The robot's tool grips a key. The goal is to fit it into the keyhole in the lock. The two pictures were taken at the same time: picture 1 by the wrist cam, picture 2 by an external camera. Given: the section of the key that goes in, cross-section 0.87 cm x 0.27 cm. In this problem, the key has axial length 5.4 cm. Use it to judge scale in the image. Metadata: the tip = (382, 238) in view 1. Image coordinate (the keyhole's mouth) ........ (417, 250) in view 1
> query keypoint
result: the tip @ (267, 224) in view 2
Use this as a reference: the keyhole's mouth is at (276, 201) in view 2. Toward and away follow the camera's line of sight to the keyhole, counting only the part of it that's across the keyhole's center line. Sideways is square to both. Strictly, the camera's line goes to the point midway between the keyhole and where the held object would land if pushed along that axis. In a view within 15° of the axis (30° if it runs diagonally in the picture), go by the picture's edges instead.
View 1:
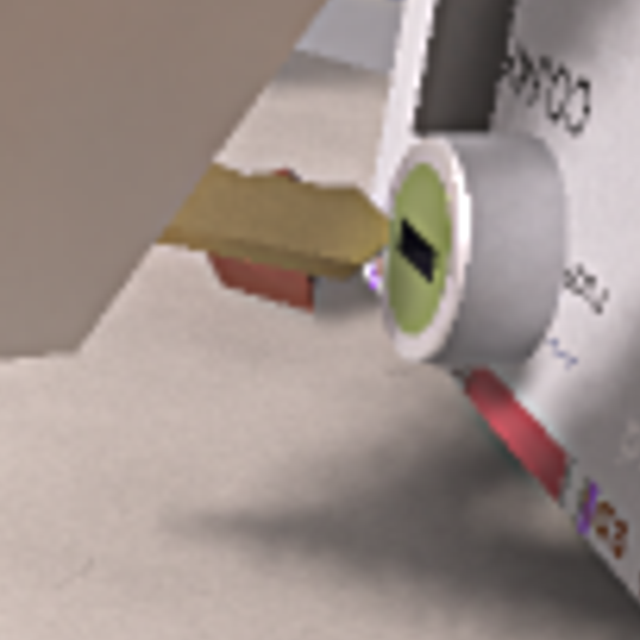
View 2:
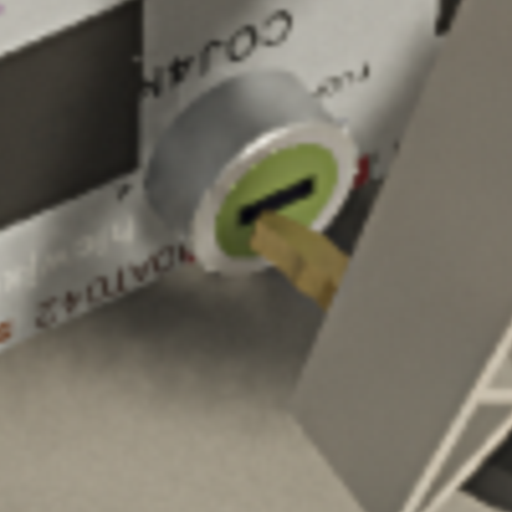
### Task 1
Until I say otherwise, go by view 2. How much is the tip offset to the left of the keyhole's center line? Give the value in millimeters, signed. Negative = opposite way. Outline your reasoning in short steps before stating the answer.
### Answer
Tip at (267, 224), keyhole at (276, 201)
Gap along the axis ≈ 2.3 mm
Pushed straight in, it lands at (254, 209)
Its miss has a component of 21.9 px to the left
Scale that way ≈ 10.15 px/mm
Offset = 21.9 / 10.15 = 2.2 mm
Answer: 2.2
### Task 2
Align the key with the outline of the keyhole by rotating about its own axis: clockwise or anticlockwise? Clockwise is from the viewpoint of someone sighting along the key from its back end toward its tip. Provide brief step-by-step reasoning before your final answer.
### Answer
Across its tip, its midline runs from (261, 235) to (272, 212)
Matched to the keyhole, that would run from (267, 234) to (266, 213)
So it's rolled about 35° clockwise
Answer: Anticlockwise
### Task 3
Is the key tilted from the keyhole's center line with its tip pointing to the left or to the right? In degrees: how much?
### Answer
5° left
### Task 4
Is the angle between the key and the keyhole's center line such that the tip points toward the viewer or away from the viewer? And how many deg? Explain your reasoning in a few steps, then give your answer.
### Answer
If it were straight, the key would be seen about 56° from end-on
It's seen about 47° from end-on
Its back end leans 56 - 47 = 9° toward the viewer, so its tip points away from the viewer
Answer: 9° away
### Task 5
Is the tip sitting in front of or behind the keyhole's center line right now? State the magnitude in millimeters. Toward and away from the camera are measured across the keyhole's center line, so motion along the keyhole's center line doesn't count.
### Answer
1.4 mm in front
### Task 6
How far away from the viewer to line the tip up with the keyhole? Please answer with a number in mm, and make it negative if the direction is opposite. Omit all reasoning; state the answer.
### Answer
1.4
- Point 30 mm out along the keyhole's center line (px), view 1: (71, 245)
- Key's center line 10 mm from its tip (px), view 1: (275, 215)
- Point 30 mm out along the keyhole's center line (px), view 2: (448, 398)
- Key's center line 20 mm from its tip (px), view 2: (380, 327)
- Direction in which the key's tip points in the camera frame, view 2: [-0.49, -0.46, 0.74]
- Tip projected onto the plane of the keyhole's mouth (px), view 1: (407, 238)
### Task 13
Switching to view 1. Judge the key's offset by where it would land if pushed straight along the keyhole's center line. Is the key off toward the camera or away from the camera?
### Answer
away from the camera
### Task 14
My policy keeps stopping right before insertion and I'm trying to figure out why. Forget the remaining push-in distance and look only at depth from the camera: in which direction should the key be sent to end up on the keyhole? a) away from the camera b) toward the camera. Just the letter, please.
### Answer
b
